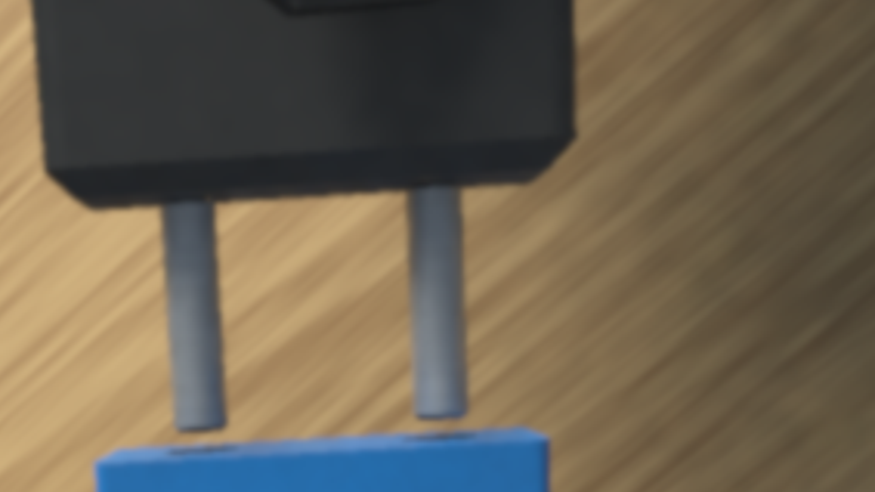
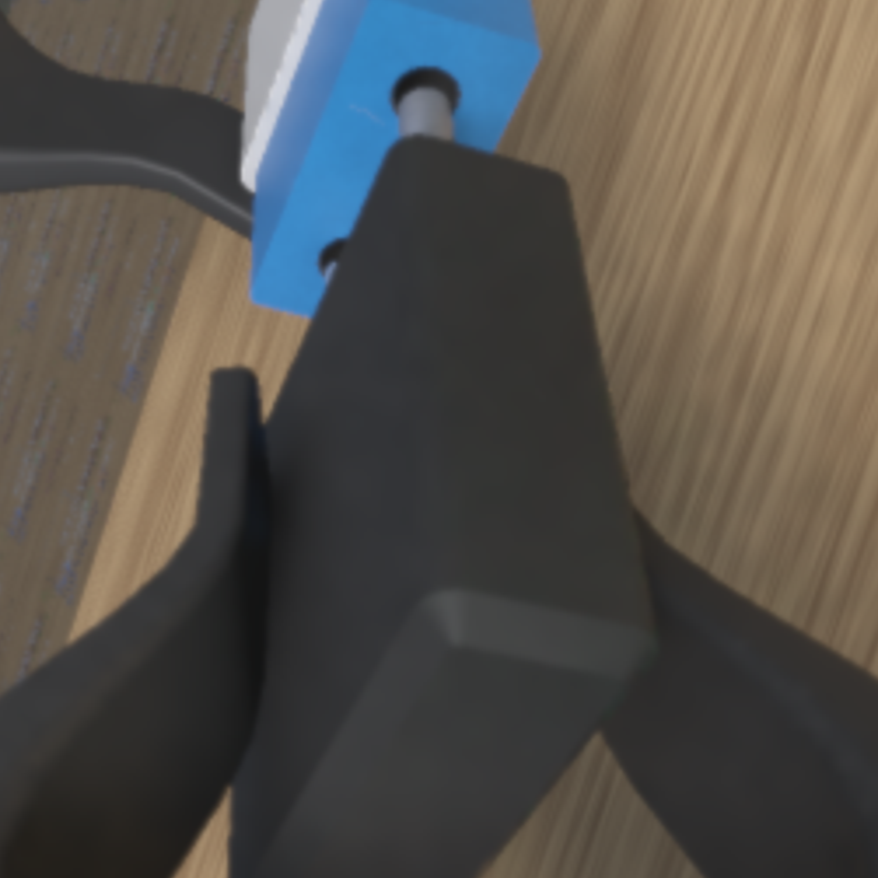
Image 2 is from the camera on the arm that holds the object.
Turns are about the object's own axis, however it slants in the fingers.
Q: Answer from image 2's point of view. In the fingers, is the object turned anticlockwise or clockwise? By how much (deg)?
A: 23 deg clockwise
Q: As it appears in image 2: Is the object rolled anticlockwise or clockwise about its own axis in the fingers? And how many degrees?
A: 23 deg clockwise
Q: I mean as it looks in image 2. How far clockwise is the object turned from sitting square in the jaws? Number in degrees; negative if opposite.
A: 23
